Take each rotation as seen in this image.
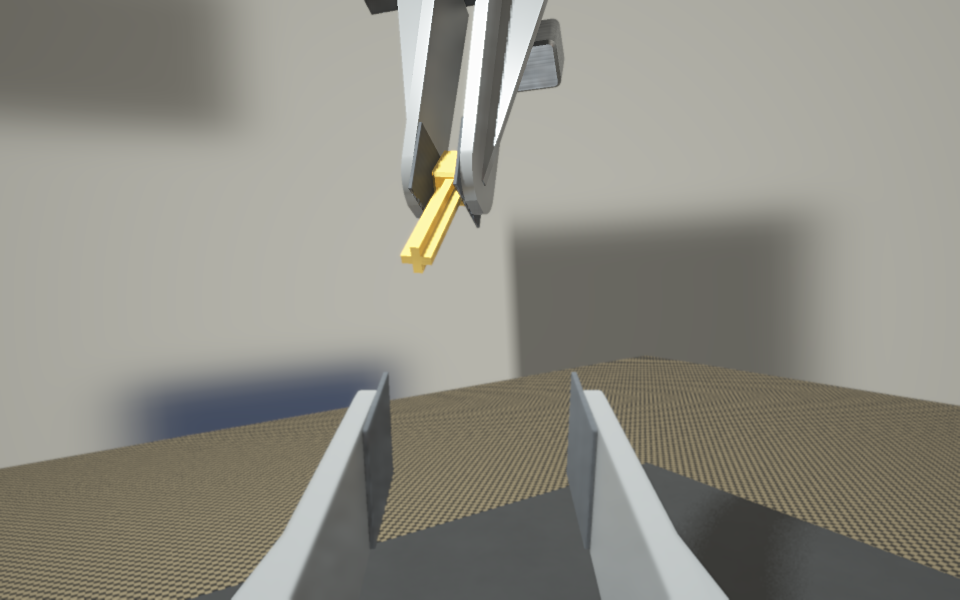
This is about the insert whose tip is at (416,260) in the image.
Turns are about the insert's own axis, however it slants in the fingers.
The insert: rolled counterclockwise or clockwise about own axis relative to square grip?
clockwise
